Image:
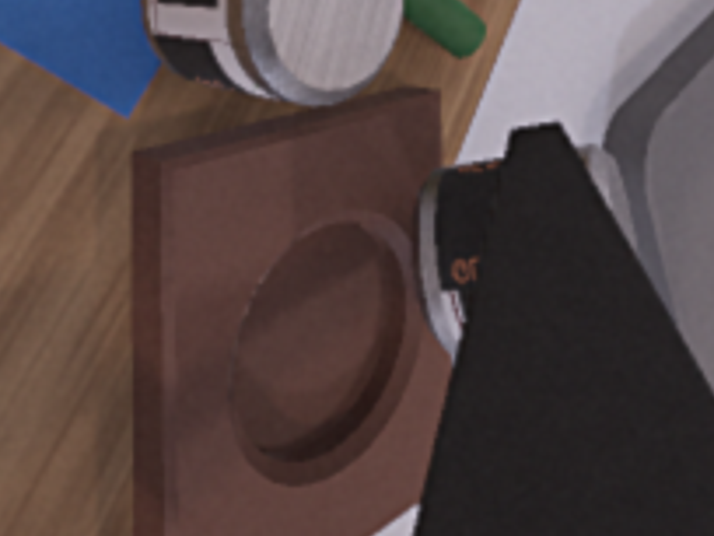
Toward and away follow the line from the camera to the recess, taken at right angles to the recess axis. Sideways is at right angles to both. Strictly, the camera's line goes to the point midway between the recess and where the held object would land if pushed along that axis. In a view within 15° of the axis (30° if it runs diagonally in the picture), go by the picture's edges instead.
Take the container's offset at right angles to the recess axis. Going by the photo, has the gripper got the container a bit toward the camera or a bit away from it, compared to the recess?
A bit away from the camera, 4.9 mm.
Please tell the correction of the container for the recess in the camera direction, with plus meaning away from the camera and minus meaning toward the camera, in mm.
-4.9 mm
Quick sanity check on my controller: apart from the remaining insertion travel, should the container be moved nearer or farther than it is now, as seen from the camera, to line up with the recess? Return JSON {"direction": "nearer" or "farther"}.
{"direction": "nearer"}
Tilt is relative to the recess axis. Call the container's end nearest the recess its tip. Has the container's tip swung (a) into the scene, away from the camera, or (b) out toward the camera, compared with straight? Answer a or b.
b
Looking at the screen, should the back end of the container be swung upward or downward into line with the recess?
downward
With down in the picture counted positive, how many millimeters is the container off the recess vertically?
-14.4 mm
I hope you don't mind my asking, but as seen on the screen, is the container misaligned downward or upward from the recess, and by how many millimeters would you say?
Upward, 14.4 mm
